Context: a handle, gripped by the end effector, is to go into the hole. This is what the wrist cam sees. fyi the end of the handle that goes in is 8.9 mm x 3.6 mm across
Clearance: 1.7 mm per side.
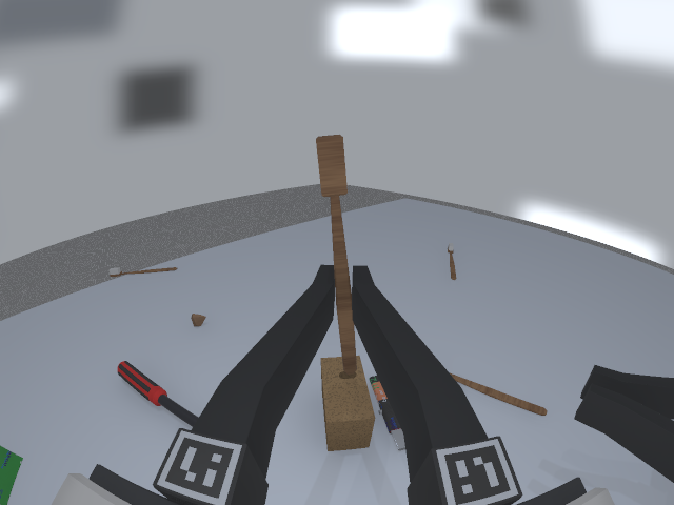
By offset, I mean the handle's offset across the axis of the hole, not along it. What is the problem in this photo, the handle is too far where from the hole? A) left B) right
B
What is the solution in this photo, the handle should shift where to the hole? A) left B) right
A
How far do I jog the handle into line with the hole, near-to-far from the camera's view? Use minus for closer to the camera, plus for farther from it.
+4.0 mm
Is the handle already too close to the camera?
Yes
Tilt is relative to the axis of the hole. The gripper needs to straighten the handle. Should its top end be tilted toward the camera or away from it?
away
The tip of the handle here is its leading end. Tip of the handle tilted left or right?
Right
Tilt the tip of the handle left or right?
Left
